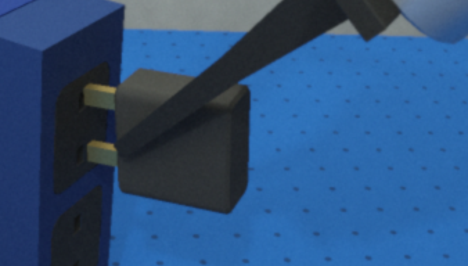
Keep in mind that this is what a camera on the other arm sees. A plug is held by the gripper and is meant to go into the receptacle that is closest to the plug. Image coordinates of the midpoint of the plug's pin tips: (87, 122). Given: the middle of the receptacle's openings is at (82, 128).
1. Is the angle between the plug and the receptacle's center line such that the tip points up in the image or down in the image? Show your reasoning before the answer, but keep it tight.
Tip at (87, 122)
50 mm back along its center line: (221, 147)
If it were straight, that would be at (215, 167)
The difference has a component of 21.0 px up in the image
At about 3.02 px/mm, that's 21.0 / 3.02 = 7.0 mm
Its rear end leans asin(7.0 / 50) = 8° that way, so its tip points down in the image
Answer: Down

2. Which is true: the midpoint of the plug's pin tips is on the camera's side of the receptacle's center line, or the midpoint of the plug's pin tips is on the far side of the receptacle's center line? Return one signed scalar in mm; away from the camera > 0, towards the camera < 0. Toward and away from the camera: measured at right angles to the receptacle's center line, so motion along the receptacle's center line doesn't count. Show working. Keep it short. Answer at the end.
Tip at (87, 122), receptacle at (82, 128)
Gap along the axis ≈ 3.0 mm
Pushed straight in, it lands at (80, 120)
Its miss has a component of 4.5 px towards the camera
Scale that way ≈ 1.33 px/mm
Offset = 4.5 / 1.33 = 3.4 mm
Answer: -3.4
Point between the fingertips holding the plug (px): (141, 133)
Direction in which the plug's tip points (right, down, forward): [-0.93, -0.16, 0.32]
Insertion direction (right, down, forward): [-0.89, -0.29, 0.34]
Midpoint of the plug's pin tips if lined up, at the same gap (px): (89, 130)
